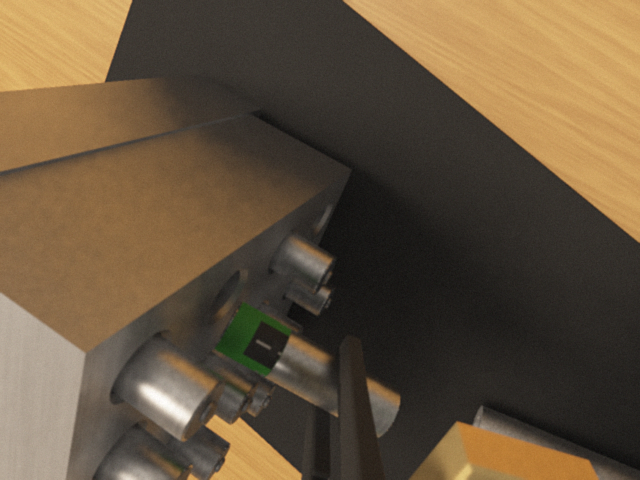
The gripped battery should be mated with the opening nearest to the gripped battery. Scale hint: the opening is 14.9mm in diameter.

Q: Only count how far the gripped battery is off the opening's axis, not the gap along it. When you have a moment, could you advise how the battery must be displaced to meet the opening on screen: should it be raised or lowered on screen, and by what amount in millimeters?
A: Raised, 6.3 mm

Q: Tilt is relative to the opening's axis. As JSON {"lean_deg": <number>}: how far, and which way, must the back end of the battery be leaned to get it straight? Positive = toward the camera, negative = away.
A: {"lean_deg": 16}

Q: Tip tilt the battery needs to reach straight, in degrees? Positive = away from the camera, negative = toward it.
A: +16°

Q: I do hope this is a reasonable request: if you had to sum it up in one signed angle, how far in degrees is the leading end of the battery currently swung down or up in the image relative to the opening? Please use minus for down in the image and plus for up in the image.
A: -3°

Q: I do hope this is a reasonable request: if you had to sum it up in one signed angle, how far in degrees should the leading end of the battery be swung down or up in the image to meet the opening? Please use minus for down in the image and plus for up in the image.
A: +3°

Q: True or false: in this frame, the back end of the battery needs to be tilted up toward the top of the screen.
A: False
